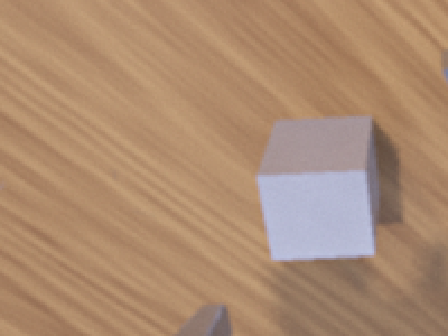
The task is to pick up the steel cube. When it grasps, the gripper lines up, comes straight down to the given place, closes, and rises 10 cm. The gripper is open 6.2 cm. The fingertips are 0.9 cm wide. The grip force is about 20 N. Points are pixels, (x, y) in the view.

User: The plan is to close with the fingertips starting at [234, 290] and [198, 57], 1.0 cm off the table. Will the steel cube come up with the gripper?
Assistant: No
